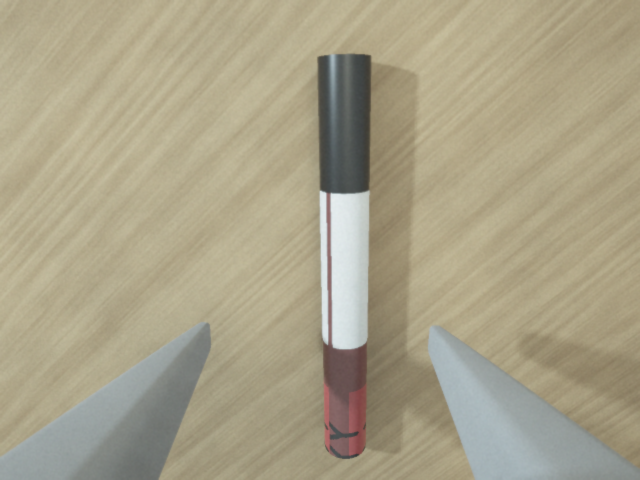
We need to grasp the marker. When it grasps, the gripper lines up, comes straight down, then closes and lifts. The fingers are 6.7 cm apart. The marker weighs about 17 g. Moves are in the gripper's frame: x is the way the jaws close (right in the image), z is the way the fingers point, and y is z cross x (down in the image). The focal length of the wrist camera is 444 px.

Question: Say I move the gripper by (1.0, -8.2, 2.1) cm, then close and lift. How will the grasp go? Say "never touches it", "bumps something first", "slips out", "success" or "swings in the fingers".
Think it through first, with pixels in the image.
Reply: Open fingertips: (244, 53) and (468, 56)
Their height above the table: 0.8 cm
Way in: clear.
The fingers overlap it by 0.9 cm from their tips.
Width at the pads: 1.5 cm
Once gripped, the pads press on it head-on.
Weight: about 17 g
Center of mass: (344, 274), 6.9 cm horizontally from the middle of where it's gripped
The pads can hold that.
Answer: success

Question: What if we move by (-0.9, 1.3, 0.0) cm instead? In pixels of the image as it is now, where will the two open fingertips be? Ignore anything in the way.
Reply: (183, 372) and (396, 375)

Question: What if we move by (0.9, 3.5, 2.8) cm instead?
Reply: (257, 379) and (429, 382)
